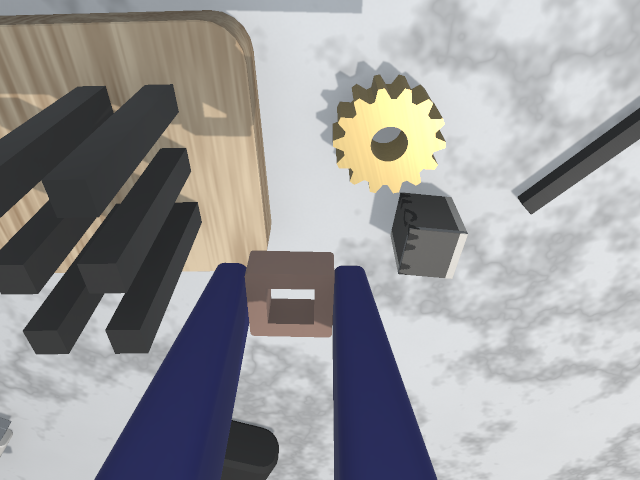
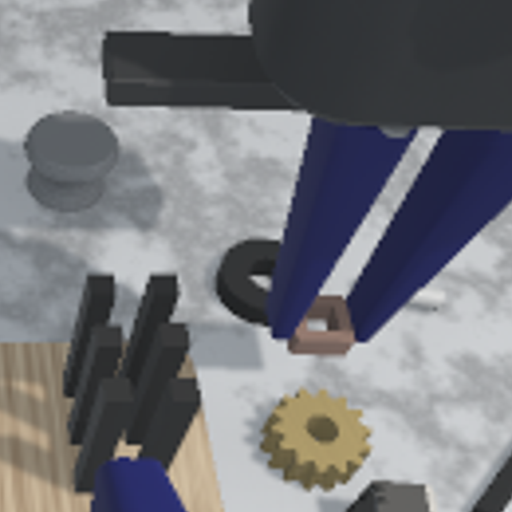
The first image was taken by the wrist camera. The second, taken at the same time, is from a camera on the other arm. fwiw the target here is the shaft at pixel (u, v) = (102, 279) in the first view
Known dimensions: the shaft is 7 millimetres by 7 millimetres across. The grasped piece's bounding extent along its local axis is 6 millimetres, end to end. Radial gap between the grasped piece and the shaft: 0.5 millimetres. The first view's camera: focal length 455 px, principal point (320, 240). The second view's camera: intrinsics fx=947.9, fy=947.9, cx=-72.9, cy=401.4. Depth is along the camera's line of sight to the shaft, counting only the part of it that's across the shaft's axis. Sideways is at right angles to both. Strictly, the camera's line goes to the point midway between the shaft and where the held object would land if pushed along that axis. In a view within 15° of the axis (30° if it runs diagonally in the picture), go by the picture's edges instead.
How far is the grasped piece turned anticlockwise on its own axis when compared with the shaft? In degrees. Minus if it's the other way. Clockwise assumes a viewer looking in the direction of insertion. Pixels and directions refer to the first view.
-3
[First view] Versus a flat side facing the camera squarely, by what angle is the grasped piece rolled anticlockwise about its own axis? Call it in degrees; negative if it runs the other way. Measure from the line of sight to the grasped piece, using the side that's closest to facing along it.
5
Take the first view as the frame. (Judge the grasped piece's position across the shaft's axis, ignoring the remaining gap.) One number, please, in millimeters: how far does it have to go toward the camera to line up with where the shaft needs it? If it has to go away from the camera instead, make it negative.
-14.1 mm
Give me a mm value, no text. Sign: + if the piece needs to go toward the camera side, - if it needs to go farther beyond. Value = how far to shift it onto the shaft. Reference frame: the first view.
-14.1
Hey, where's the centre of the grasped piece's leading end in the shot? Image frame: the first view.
(292, 282)
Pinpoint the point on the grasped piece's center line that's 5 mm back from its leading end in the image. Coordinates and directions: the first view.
(290, 301)
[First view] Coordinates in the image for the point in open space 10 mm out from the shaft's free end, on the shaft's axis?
(77, 318)
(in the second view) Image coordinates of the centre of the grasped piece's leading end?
(312, 333)
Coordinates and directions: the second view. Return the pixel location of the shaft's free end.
(175, 334)
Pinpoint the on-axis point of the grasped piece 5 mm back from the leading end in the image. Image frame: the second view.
(319, 321)
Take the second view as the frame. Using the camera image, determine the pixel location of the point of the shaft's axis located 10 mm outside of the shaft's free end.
(184, 310)
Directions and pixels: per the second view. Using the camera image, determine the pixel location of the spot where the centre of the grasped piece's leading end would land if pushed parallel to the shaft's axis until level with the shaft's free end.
(310, 335)
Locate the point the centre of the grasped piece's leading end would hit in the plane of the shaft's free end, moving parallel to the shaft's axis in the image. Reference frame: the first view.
(293, 278)
